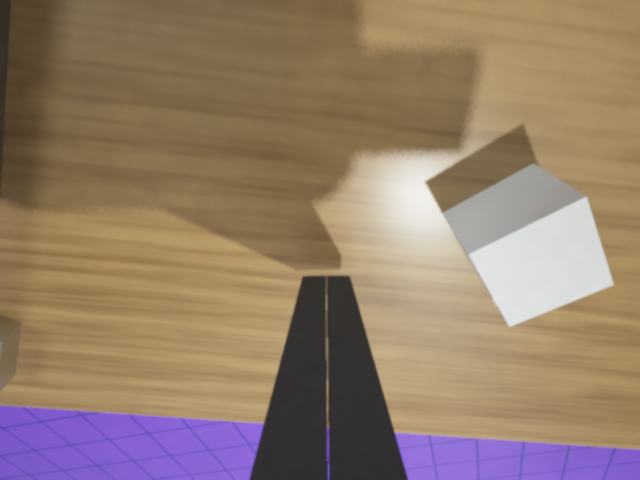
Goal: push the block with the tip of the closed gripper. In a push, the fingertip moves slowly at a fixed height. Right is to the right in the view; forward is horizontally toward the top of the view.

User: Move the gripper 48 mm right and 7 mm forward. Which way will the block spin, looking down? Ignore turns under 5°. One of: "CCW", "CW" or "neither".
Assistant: CCW

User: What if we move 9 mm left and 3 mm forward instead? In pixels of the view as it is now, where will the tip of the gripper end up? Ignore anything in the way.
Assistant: (295, 272)

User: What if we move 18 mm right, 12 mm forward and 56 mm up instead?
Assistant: (447, 458)

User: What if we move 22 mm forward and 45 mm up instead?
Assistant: (329, 350)

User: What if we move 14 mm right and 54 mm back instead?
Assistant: (359, 387)
